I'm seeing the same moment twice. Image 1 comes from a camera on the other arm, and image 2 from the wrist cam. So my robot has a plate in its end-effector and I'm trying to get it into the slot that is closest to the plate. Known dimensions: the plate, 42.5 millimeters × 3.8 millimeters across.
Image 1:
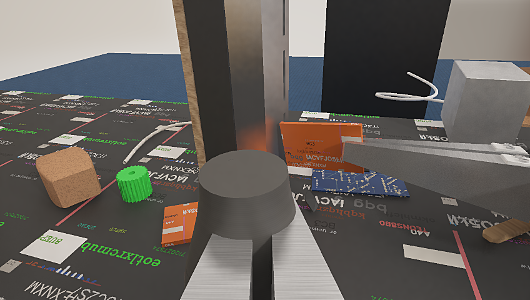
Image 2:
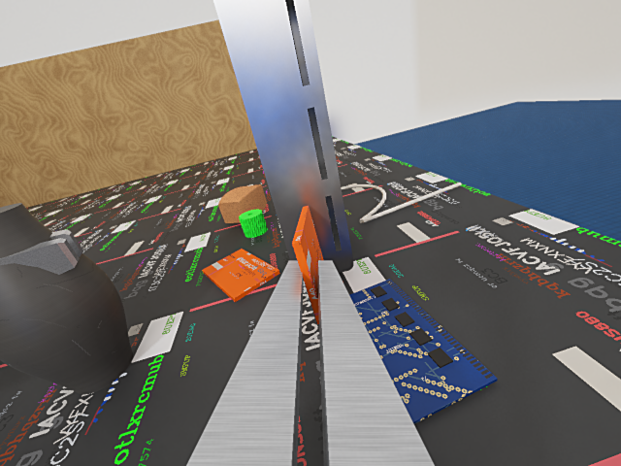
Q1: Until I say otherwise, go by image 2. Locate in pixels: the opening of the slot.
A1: (333, 224)

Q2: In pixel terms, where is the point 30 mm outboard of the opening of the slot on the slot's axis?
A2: (337, 246)

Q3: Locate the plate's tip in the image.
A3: (313, 235)

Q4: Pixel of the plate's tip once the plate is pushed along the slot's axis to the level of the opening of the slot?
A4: (313, 231)

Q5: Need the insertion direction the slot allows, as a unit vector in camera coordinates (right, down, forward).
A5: [0.00, -0.45, 0.89]

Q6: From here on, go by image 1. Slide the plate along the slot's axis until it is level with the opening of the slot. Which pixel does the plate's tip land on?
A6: (277, 143)

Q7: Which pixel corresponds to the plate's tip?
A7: (284, 144)

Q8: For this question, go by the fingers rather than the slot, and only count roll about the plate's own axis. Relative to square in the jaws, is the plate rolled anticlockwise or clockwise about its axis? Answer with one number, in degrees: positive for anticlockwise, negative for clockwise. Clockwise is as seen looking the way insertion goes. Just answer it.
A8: +15

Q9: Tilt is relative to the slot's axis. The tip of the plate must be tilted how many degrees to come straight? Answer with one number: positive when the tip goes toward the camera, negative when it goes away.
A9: +5°

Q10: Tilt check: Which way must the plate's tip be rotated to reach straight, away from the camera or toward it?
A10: The tip must be rotated 5° toward the camera.

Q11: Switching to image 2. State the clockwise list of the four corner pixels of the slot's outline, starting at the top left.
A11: (325, 196), (331, 195), (341, 250), (336, 251)

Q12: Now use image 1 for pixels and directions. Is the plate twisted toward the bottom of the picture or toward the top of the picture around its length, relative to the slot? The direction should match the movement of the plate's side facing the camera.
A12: Down

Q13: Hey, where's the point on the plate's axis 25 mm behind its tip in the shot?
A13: (310, 146)

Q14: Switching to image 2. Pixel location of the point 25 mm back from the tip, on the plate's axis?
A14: (312, 249)

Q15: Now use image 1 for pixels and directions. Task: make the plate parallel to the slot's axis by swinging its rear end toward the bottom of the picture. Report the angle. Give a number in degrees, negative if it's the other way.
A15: +7

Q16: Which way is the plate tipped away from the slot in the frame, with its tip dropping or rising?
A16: dropping

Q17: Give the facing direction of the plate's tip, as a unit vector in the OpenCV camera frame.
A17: [-0.86, -0.06, 0.50]

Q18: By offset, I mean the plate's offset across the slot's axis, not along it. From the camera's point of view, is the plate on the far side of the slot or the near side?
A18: The near side

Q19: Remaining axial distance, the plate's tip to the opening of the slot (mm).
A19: 6.2 mm

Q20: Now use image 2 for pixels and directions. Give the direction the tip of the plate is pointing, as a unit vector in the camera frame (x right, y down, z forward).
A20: [0.04, -0.32, 0.95]

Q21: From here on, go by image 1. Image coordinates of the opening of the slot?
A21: (284, 134)

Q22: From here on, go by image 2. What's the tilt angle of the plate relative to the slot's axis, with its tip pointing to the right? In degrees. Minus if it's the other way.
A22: +2

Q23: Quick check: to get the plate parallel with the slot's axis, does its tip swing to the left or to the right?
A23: Left

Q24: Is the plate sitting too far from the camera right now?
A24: Yes

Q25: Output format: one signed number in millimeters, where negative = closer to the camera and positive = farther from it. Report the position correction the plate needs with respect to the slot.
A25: -3.6
